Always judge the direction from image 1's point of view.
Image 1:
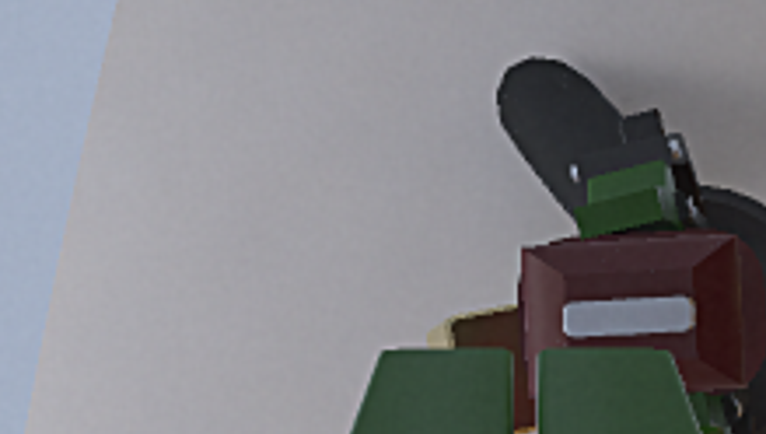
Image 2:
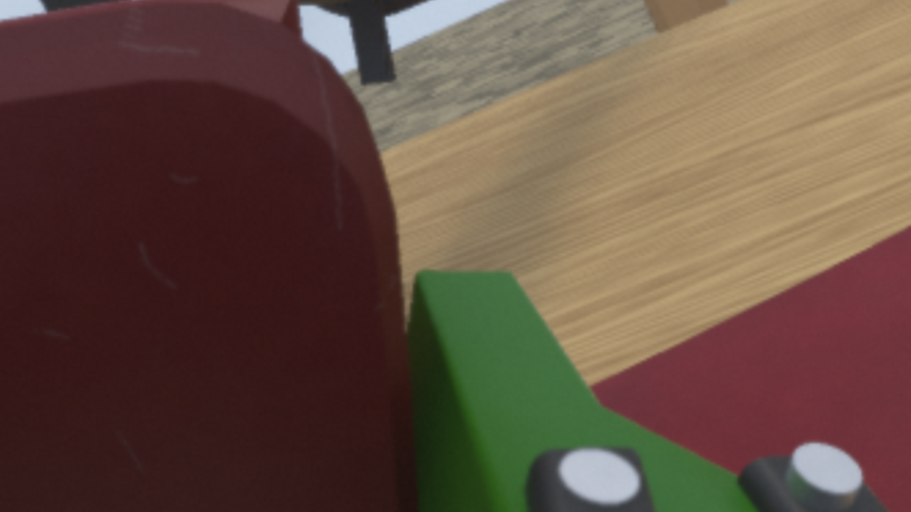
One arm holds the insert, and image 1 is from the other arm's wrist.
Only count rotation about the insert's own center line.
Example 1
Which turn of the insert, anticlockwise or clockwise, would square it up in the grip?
anticlockwise
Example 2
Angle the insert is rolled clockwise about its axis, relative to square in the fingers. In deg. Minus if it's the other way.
9.8
